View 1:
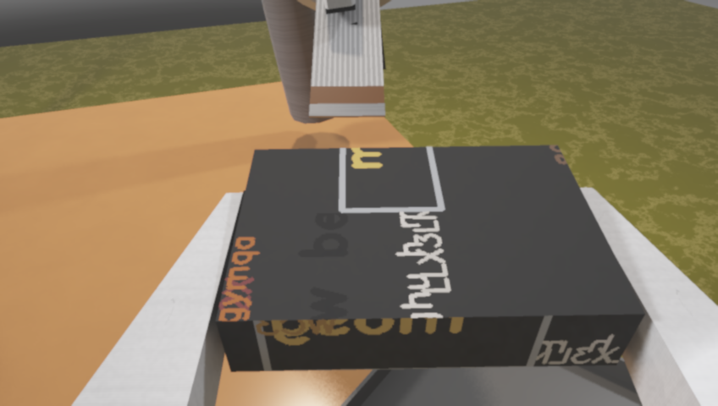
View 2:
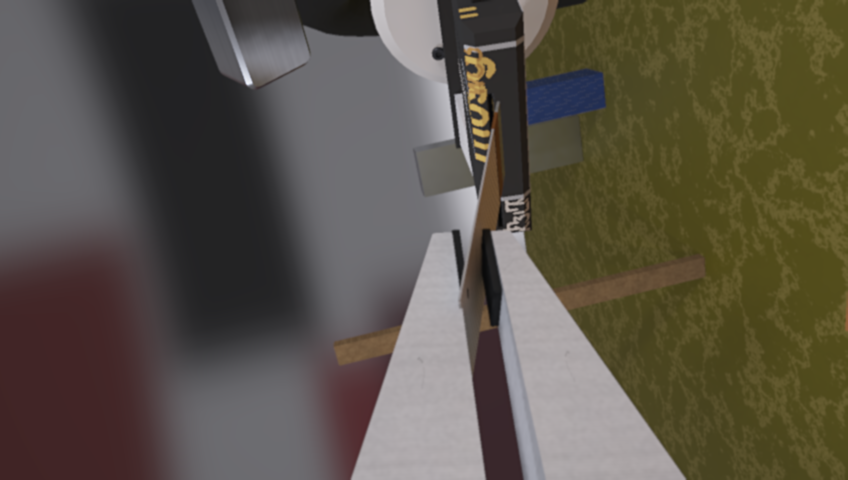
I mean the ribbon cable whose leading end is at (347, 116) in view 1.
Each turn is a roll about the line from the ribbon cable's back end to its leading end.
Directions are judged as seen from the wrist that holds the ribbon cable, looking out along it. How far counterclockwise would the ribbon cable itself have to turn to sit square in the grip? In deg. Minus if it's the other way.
-8

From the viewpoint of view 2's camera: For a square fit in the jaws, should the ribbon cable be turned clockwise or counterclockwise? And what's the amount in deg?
8° clockwise

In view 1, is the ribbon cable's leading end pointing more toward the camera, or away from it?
Toward

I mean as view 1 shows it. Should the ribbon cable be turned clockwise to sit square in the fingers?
No
